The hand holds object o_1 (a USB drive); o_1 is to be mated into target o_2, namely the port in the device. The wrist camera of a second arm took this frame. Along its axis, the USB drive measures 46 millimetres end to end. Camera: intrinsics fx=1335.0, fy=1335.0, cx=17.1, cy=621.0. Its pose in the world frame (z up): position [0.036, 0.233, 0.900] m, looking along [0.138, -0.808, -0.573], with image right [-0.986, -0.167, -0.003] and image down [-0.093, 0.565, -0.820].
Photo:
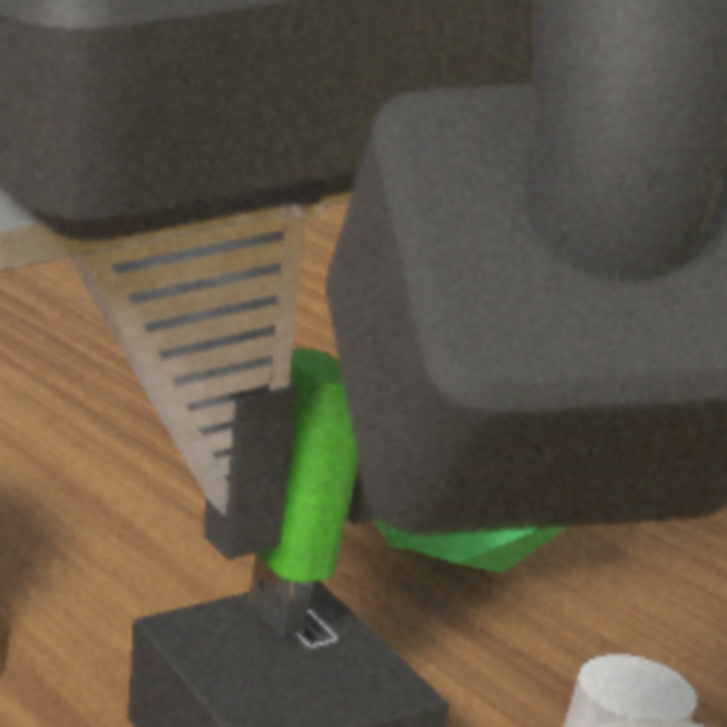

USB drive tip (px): (274, 618)
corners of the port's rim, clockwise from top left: (272, 606), (297, 600), (335, 638), (310, 645)
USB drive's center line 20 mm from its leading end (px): (294, 515)
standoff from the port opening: 2.0 mm
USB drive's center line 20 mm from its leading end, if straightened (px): (287, 519)
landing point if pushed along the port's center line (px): (273, 627)

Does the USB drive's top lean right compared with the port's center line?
yes

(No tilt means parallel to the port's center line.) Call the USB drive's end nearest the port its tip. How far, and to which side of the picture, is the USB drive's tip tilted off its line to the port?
3° to the left

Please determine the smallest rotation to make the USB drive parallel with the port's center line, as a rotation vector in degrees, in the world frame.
[-5, 3, 0]

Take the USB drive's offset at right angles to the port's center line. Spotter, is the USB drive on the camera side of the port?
Yes

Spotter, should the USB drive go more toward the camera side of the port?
No

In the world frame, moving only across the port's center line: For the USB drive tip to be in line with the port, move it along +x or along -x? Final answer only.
-x

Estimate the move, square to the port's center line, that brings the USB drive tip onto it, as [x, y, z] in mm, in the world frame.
[-5.2, -2.5, 0.0]

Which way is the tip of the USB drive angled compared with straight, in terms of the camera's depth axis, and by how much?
Toward the camera, 5°

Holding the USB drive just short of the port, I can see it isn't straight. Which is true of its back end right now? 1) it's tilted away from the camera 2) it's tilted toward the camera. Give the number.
1
